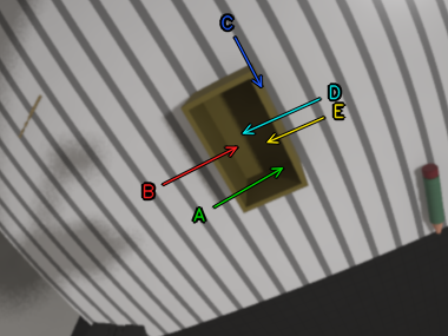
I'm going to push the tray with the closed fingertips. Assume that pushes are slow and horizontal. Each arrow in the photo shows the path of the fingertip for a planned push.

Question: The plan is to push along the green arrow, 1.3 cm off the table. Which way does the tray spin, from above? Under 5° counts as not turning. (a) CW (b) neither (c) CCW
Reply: c
